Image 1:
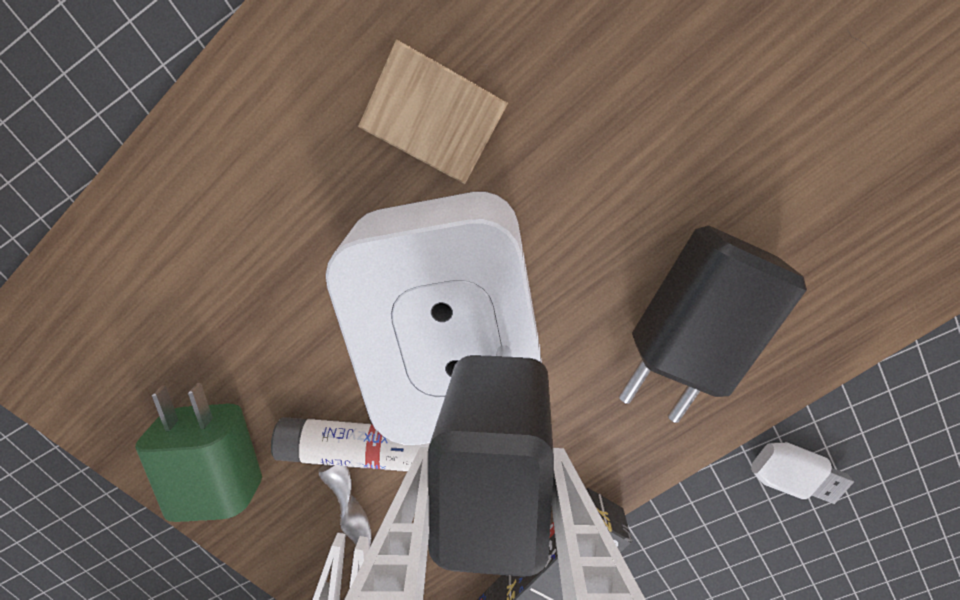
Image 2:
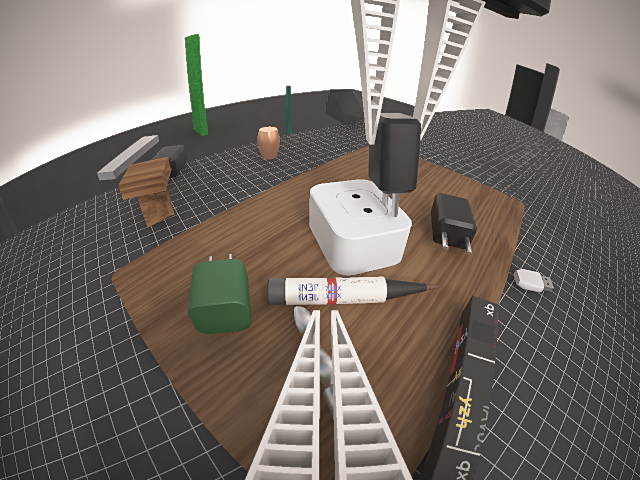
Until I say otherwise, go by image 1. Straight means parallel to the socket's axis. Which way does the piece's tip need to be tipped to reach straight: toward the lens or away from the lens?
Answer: Toward the lens, by 8°.
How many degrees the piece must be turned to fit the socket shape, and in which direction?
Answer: 12° counterclockwise
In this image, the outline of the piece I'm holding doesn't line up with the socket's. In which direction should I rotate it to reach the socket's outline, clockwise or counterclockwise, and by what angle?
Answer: Counterclockwise, 12°.
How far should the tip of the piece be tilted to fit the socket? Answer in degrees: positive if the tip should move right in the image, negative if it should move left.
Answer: -4°
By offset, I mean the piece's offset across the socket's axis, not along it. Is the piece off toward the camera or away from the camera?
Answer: away from the camera
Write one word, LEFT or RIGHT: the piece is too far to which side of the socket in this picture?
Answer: RIGHT
